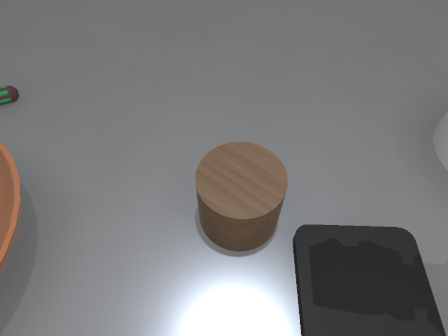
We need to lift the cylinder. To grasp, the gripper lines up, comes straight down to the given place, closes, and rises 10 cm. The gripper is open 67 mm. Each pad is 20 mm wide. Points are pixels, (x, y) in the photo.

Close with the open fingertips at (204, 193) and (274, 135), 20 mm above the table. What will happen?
A finger hits the cylinder on the way in.
